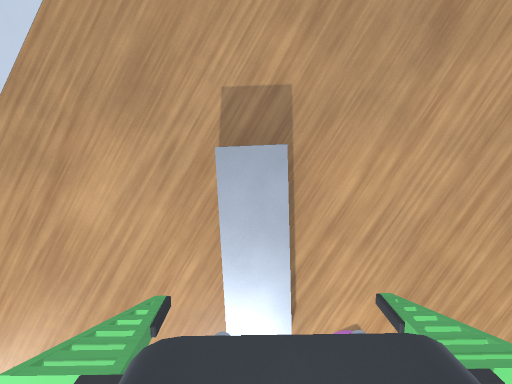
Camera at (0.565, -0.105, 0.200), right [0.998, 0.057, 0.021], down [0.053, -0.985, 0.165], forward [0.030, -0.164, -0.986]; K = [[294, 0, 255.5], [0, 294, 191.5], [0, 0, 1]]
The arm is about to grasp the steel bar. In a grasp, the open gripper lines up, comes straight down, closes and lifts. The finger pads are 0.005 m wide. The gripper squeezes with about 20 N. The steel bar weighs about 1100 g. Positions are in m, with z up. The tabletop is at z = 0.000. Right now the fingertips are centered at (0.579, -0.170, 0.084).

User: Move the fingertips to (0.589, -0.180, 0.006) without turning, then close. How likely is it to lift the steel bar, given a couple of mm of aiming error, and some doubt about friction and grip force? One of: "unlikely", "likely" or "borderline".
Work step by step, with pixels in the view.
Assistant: Open fingertips: (216, 253) and (341, 252)
Their height above the table: 0.006 m
Way in: clear.
The fingers overlap it by 0.016 m from their tips.
Width at the pads: 0.043 m
Once gripped, the pads press on it head-on.
Weight: about 1100 g
Center of mass: (255, 256), 0.000 m horizontally from the middle of where it's gripped
The pads can hold that.
Answer: likely

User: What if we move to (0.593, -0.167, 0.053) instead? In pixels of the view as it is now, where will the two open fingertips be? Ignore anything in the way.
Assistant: (214, 265) and (378, 264)

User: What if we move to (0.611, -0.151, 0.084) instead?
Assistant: (249, 261) and (455, 259)

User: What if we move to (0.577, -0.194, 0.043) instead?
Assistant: (186, 301) and (337, 299)

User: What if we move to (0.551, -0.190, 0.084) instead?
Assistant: (106, 340) and (307, 337)
